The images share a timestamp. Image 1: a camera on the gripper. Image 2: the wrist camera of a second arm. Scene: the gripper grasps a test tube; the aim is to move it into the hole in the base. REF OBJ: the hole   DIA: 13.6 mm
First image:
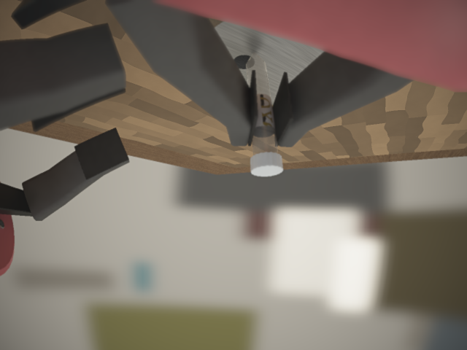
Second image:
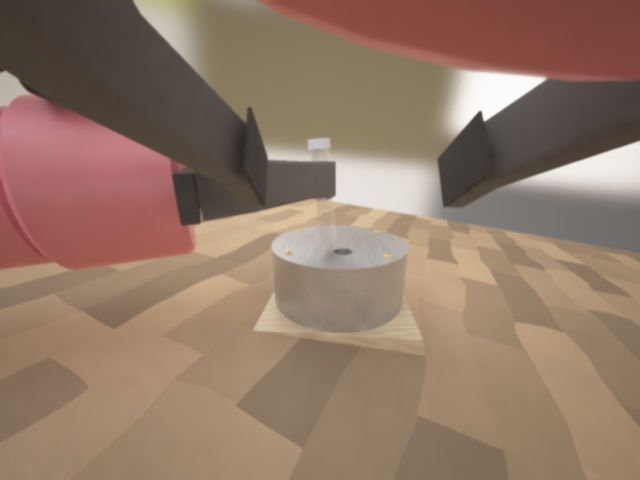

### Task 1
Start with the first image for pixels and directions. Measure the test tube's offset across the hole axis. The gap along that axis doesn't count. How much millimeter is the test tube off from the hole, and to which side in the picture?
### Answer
7 mm to the right

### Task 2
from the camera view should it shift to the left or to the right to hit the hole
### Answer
to the left

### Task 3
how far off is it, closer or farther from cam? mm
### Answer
closer, 7 mm

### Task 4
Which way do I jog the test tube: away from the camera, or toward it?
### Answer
away

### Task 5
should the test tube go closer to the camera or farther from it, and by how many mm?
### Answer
farther from the camera, 7 mm

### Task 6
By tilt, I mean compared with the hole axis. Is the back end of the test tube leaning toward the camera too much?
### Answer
Yes

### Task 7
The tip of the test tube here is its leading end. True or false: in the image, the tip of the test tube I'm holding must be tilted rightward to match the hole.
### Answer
True

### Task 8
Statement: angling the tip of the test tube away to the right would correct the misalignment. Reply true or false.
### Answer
true
